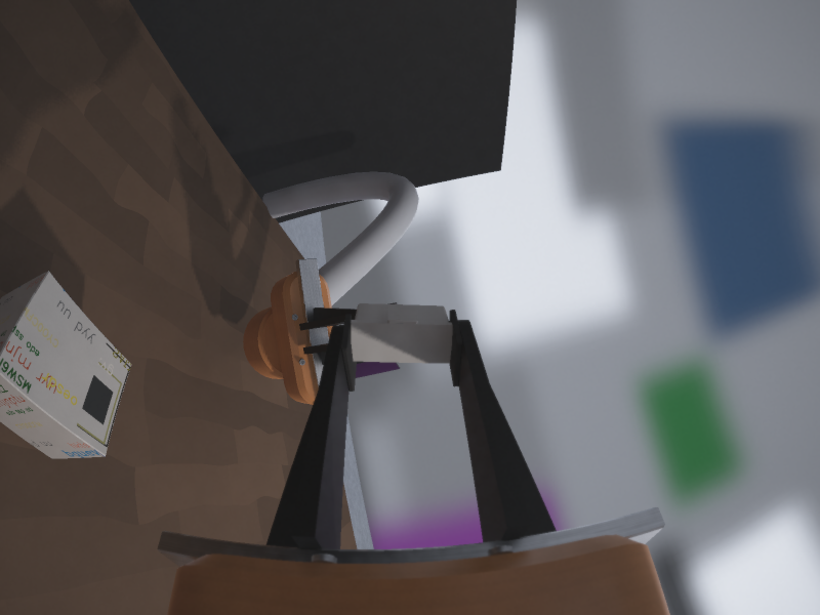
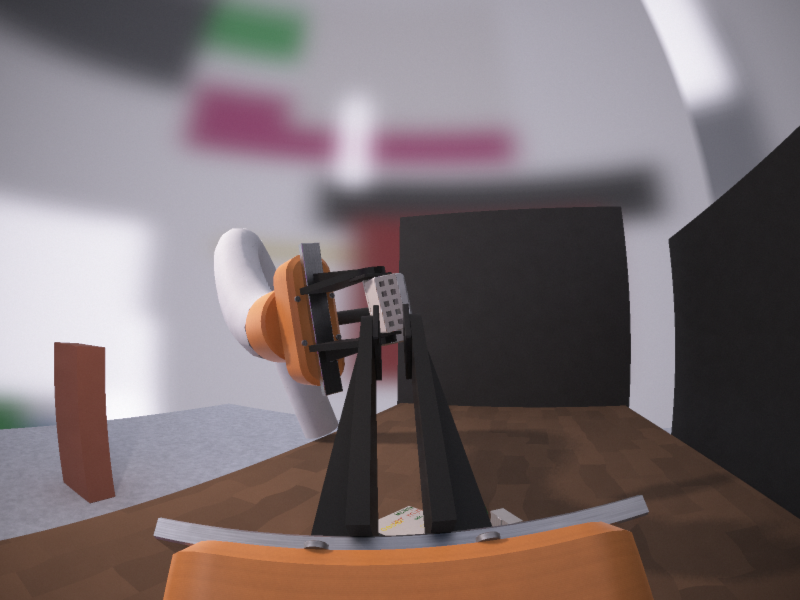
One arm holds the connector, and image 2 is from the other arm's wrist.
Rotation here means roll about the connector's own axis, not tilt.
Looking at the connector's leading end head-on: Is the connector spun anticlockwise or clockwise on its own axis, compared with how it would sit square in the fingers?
anticlockwise

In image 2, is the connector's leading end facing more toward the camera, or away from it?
toward
